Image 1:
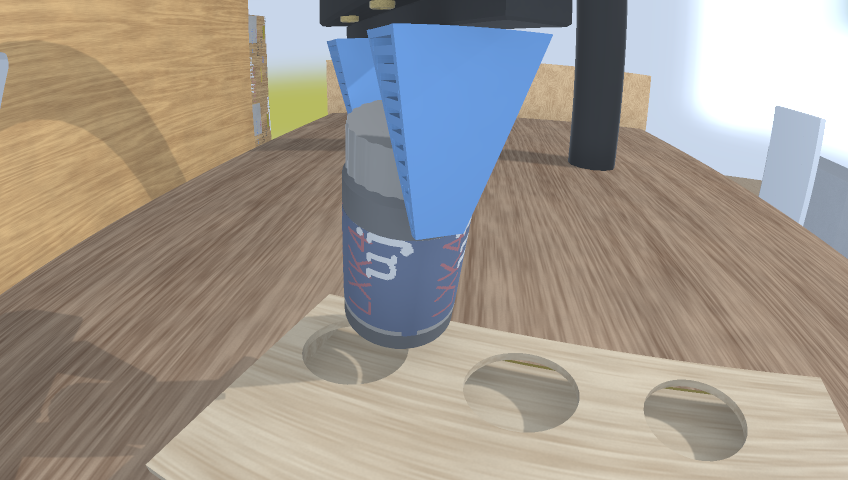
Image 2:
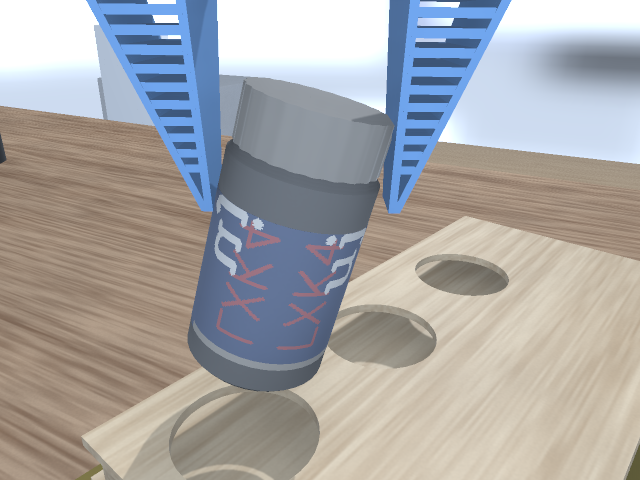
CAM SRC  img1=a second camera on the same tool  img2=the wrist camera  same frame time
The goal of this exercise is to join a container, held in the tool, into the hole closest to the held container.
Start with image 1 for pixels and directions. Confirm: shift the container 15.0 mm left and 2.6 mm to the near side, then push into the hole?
No. Tilt the container's top 3 degrees left and 14 degrees to the far side, pivoting on its bottom. Then make that move, and guide it straight in.
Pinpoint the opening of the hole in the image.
(355, 349)
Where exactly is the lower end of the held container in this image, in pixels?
(398, 310)
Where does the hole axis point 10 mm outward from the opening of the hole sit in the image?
(352, 324)
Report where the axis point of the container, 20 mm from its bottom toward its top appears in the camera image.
(402, 264)
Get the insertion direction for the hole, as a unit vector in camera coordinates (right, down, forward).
[-0.01, 0.92, 0.40]
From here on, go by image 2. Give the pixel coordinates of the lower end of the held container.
(254, 350)
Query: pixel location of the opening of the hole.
(245, 431)
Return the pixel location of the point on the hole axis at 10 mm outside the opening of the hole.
(243, 398)
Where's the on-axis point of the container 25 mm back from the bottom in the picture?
(276, 266)
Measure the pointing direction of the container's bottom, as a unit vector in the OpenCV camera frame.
[-0.26, 0.88, 0.39]
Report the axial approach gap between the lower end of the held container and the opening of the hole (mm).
12.7
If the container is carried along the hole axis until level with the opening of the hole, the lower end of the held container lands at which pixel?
(256, 389)
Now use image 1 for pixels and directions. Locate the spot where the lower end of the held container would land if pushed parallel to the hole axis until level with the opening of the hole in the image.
(398, 342)
